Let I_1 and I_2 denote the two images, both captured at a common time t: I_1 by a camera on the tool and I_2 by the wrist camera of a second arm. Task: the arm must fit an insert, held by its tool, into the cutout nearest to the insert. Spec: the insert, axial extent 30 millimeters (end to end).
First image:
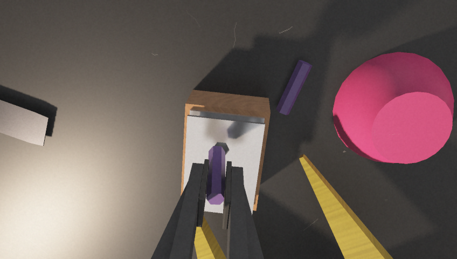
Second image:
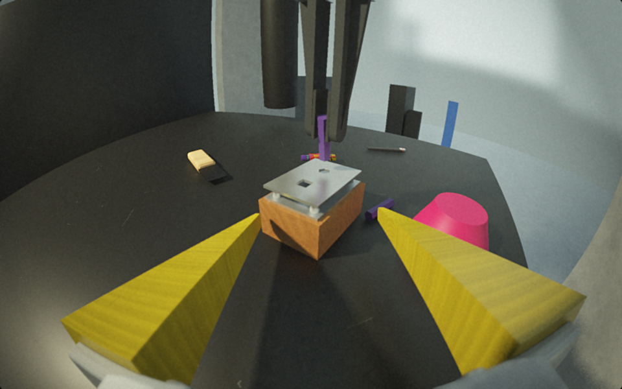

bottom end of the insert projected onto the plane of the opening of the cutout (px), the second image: [324, 169]
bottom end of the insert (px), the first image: [216, 151]
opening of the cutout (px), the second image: [324, 170]
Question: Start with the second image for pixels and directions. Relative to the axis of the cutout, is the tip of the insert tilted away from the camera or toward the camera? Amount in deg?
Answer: away, 15°
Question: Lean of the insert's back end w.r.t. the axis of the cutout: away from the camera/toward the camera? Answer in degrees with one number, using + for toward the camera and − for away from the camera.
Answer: +15
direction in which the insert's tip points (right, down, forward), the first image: [0.00, -0.62, 0.79]
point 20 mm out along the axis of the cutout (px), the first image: [217, 168]
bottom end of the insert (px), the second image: [324, 158]
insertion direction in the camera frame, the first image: [0.07, -0.39, 0.92]
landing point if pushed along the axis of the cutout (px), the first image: [218, 144]
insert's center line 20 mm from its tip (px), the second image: [324, 131]
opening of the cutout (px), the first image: [221, 149]
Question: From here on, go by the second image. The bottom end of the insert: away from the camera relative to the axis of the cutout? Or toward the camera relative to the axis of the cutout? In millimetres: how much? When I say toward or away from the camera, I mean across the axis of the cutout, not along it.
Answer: away, 2.8 mm
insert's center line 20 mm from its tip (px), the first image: [216, 181]
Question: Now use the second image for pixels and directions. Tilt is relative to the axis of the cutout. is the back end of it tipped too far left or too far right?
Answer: left
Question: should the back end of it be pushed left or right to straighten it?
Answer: right
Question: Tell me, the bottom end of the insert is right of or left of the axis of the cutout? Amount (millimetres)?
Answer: left, 0.2 mm
